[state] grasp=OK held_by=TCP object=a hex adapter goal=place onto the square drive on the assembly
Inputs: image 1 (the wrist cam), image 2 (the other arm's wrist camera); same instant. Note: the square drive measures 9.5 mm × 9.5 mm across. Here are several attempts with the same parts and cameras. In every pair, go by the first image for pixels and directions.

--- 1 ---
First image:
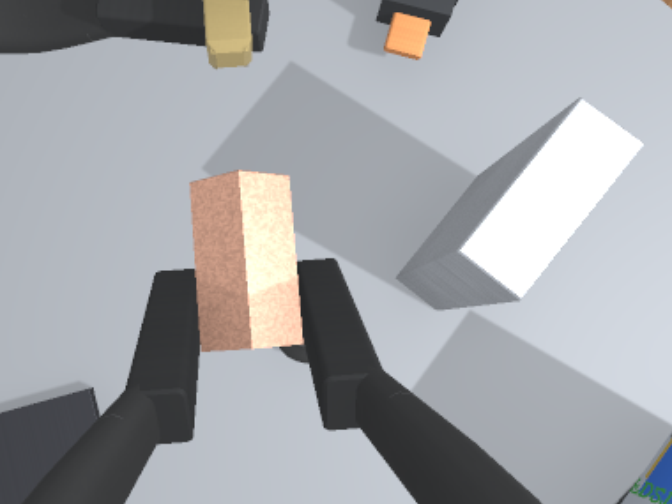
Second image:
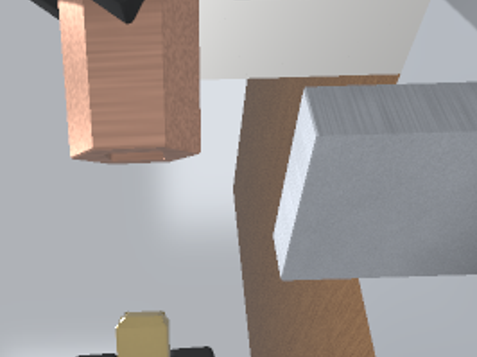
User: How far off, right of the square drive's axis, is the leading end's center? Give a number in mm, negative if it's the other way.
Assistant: 0.0
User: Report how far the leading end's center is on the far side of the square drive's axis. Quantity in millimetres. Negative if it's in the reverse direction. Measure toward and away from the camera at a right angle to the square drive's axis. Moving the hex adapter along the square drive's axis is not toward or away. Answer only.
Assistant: 0.0
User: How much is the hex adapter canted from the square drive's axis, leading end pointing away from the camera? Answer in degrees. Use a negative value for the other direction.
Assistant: 0

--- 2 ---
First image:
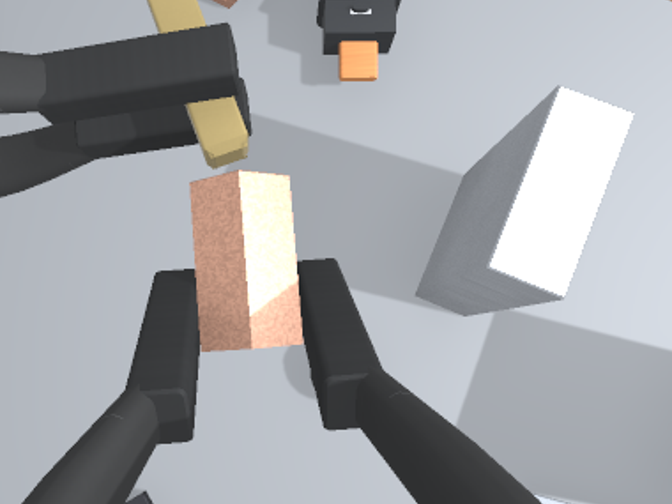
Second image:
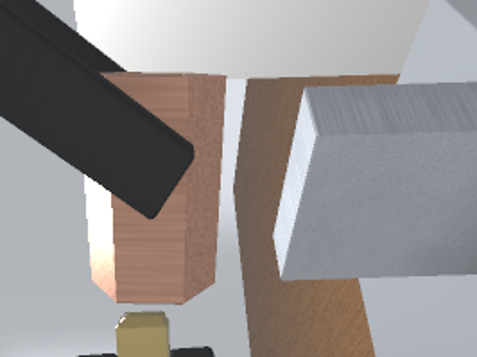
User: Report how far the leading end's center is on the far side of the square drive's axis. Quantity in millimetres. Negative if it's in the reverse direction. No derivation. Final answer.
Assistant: 2.2
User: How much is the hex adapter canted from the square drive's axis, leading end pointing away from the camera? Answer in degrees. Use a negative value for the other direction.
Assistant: -2
